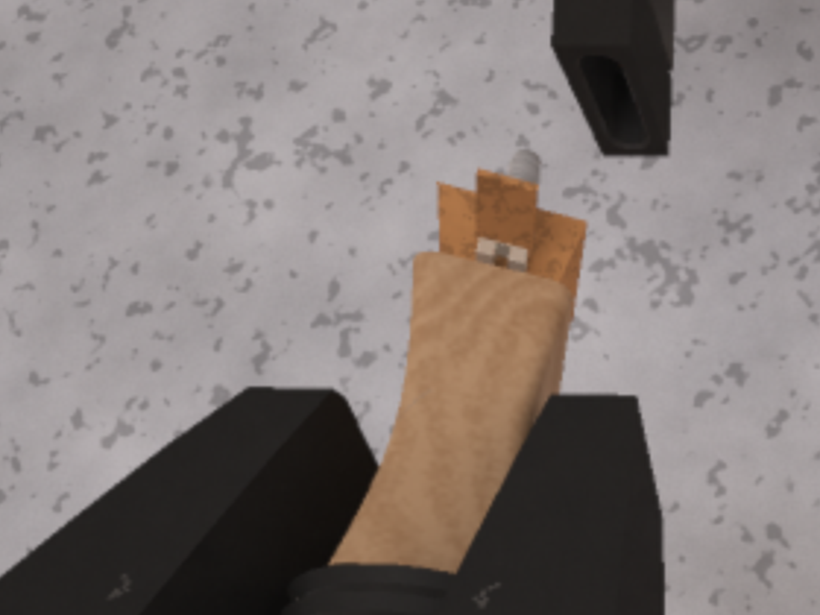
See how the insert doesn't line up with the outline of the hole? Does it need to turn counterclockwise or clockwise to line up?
counterclockwise
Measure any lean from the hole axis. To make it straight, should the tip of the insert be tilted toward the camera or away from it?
The tip should be tilted 13° toward the camera.
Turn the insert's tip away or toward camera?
toward
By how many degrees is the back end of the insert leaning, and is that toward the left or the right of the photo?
6°, toward the left.
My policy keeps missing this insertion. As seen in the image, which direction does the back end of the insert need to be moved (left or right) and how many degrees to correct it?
Right, 6 degrees
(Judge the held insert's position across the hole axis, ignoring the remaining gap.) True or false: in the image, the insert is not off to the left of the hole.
False
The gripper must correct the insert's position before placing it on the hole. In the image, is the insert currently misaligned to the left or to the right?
To the left
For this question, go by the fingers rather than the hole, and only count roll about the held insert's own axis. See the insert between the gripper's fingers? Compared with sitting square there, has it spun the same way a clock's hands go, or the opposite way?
It has spun the same way as a clock's hands, by 20°.
